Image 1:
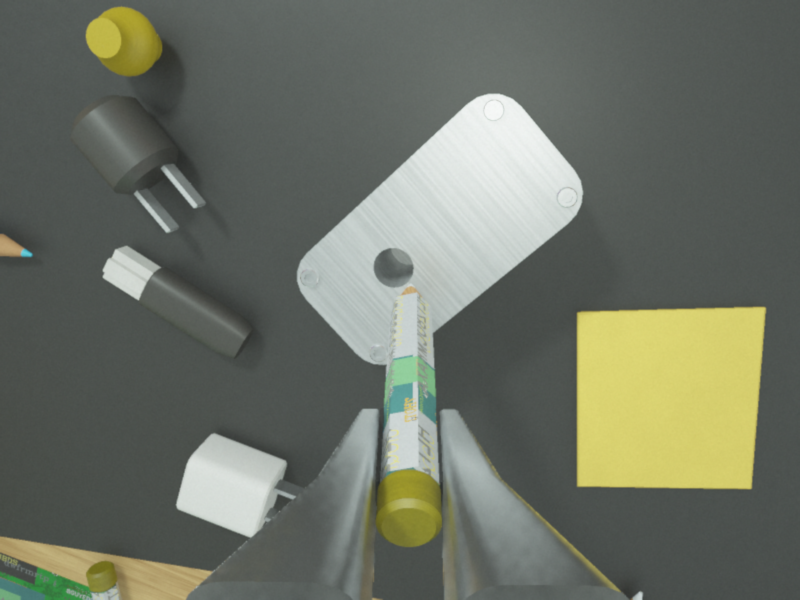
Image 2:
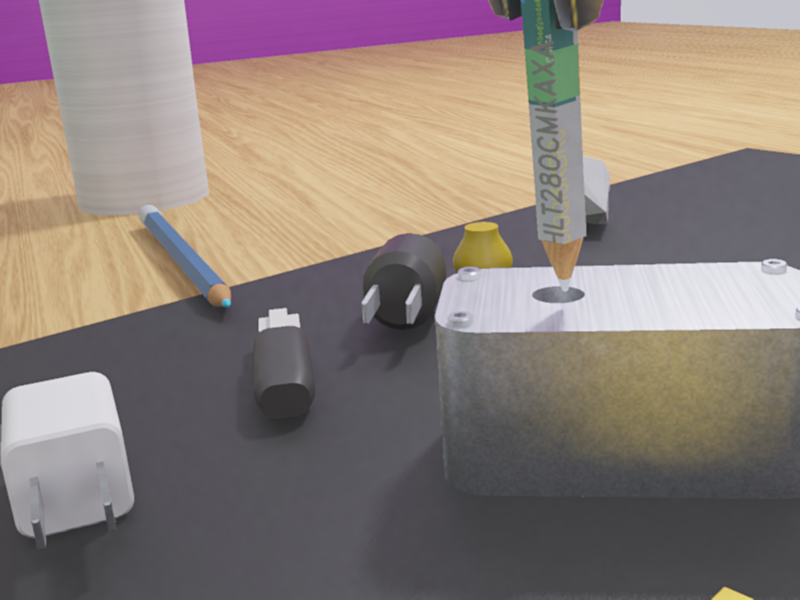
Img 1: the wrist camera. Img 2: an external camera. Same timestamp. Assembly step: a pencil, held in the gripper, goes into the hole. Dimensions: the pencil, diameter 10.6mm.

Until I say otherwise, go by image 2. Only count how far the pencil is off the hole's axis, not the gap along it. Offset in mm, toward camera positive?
6.4 mm
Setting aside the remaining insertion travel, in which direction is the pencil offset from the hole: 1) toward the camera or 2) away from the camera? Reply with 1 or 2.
1
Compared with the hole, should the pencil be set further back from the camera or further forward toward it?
Further back
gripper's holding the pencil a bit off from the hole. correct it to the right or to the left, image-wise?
to the left
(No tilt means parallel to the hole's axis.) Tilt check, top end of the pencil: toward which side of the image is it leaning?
Left
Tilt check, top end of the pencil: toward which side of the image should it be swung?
Right
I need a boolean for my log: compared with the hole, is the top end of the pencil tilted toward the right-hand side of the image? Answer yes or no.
no
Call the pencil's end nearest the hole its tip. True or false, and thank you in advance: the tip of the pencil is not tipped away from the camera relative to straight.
False
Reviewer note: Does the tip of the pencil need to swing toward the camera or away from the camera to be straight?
The tip needs to swing 14° toward the camera.
